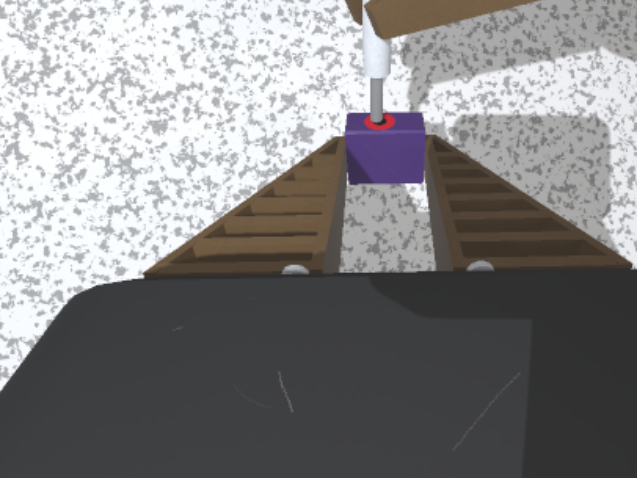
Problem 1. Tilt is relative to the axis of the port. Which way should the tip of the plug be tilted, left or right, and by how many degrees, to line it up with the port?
Right, 2 degrees

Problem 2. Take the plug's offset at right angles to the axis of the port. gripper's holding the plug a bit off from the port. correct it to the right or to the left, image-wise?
to the right
